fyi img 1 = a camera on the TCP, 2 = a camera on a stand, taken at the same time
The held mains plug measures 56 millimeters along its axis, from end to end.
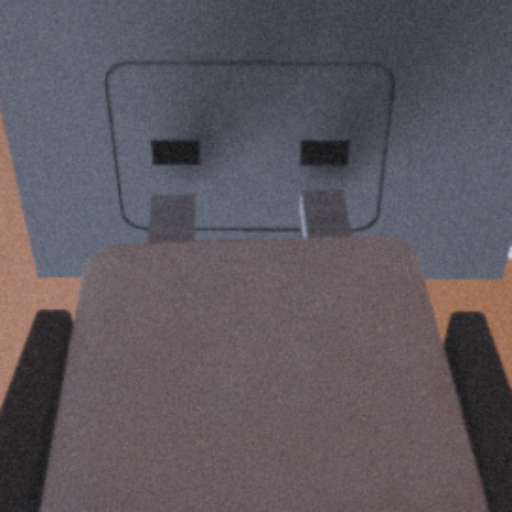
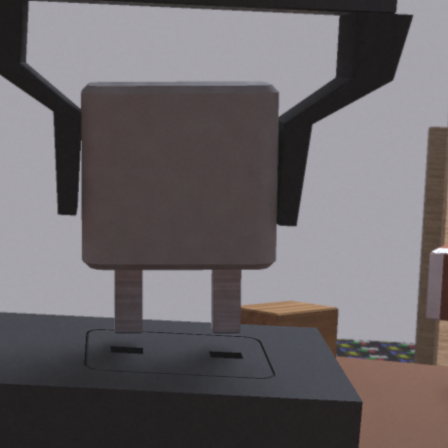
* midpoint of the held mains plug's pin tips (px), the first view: [248, 199]
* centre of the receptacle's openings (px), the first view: [250, 152]
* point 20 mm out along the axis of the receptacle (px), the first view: [247, 254]
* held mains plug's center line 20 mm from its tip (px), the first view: [253, 310]
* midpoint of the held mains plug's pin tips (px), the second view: [177, 332]
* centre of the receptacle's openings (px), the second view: [176, 352]
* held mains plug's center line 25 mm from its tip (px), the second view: [177, 223]
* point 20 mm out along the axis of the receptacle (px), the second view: [181, 264]
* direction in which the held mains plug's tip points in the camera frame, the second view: [0.01, 0.99, 0.15]
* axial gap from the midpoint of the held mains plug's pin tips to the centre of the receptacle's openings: 2.8 mm
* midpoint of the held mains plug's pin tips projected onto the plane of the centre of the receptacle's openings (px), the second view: [176, 344]
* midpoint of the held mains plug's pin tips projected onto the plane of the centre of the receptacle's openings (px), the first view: [248, 186]
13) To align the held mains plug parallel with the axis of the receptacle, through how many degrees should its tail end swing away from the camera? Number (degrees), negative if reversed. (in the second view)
-1
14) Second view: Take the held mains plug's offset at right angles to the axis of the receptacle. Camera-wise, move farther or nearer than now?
Nearer
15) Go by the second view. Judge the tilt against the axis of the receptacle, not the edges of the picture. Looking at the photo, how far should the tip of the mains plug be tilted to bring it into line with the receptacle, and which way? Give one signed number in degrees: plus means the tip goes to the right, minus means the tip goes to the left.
-3°
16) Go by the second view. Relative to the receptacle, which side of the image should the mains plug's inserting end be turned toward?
Left
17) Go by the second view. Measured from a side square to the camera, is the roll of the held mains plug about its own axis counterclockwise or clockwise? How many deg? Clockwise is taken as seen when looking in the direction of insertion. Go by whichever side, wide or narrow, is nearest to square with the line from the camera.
3° counterclockwise
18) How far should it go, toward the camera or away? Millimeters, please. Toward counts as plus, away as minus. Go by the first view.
+6.8 mm
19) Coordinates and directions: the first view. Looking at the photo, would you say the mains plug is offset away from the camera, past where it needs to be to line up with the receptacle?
Yes
